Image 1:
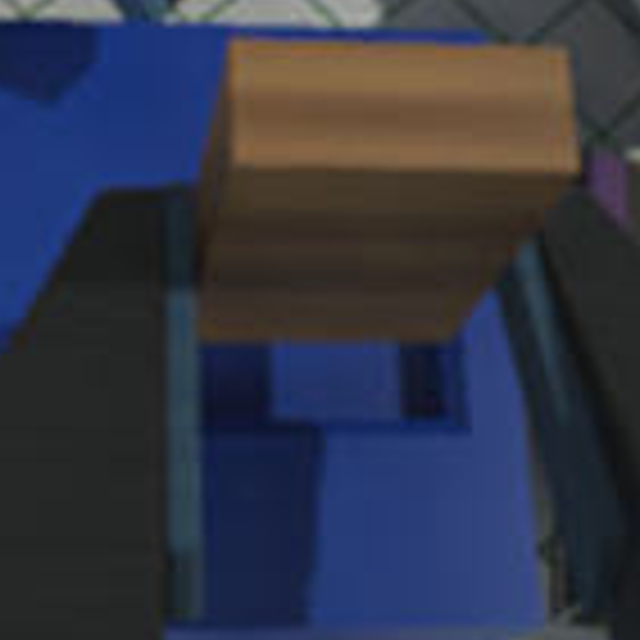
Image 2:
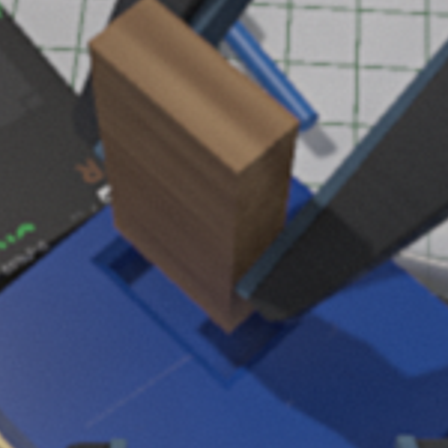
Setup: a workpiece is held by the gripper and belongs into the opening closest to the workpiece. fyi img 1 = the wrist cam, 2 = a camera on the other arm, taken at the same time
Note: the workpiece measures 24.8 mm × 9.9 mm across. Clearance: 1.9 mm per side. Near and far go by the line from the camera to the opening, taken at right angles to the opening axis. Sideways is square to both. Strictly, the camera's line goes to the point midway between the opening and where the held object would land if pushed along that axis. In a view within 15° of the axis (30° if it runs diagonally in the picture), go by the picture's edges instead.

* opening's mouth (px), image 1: (305, 347)
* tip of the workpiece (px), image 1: (314, 291)
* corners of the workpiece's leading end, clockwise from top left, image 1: (181, 239), (440, 243), (448, 343), (183, 342)
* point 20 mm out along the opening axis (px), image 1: (338, 282)
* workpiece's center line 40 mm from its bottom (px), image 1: (398, 116)
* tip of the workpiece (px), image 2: (193, 259)
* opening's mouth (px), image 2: (195, 289)
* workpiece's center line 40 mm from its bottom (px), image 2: (191, 92)
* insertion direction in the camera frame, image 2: [0.00, 0.36, 0.93]
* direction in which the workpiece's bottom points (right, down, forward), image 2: [0.00, 0.36, 0.93]
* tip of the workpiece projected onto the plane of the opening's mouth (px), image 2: (194, 299)
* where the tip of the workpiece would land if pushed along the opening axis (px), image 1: (294, 335)

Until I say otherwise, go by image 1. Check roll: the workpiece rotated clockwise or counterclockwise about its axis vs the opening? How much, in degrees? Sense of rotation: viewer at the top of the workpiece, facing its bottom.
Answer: 0°

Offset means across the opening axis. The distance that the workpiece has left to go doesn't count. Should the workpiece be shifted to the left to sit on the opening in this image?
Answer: No

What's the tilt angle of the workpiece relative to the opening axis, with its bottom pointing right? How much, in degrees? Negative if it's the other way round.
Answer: 0
